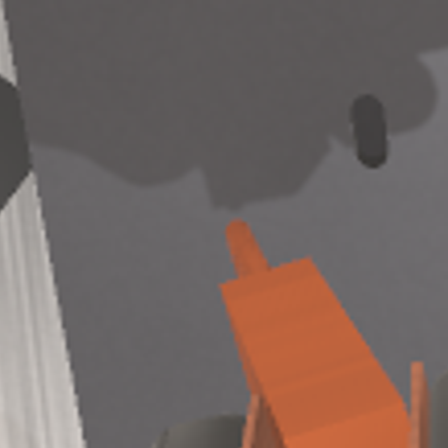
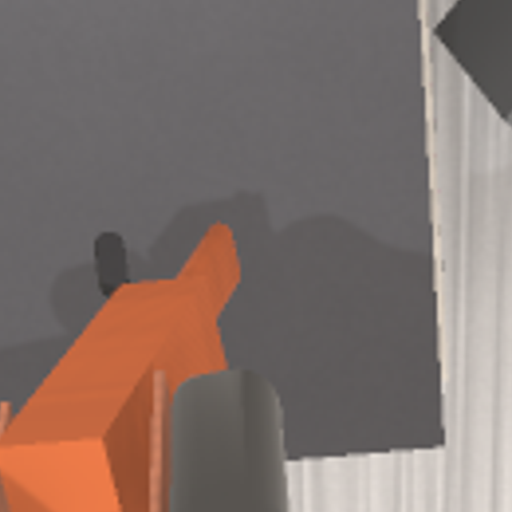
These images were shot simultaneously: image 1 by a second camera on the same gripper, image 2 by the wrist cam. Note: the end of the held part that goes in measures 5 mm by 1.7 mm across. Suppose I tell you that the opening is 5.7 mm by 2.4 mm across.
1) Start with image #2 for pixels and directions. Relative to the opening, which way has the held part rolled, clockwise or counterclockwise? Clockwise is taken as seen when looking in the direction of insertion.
counterclockwise
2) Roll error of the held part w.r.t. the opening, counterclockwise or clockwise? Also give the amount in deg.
counterclockwise, 6.8°
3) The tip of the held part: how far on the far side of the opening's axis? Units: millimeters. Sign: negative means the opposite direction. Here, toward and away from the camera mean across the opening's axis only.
-5.5
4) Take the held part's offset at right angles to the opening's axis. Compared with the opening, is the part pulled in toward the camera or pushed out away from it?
Pulled in
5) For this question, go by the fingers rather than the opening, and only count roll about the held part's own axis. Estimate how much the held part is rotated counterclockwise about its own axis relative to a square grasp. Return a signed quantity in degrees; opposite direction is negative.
-0.2
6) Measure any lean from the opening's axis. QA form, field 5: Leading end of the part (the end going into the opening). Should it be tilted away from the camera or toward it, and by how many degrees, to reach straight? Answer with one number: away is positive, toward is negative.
2.0°
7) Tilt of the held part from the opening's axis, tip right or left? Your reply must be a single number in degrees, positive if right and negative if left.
14.4
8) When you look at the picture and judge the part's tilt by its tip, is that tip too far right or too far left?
The tip is too far right.
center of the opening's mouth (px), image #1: (369, 131)
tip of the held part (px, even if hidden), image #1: (241, 249)
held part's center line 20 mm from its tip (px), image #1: (295, 355)
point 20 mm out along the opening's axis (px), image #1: (360, 230)
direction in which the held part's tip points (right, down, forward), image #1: [-0.24, -0.39, 0.89]
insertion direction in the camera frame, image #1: [0.01, -0.42, 0.91]
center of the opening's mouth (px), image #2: (111, 265)
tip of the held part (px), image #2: (225, 251)
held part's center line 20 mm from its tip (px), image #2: (154, 366)
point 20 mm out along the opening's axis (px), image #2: (102, 370)
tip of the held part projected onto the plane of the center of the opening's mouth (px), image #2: (224, 203)
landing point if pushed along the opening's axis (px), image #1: (253, 198)
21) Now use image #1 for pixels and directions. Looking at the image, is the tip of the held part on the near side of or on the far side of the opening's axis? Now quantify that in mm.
far side, 6.7 mm
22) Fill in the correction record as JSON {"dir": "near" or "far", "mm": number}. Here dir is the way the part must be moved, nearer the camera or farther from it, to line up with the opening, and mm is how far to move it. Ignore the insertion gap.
{"dir": "near", "mm": 6.7}
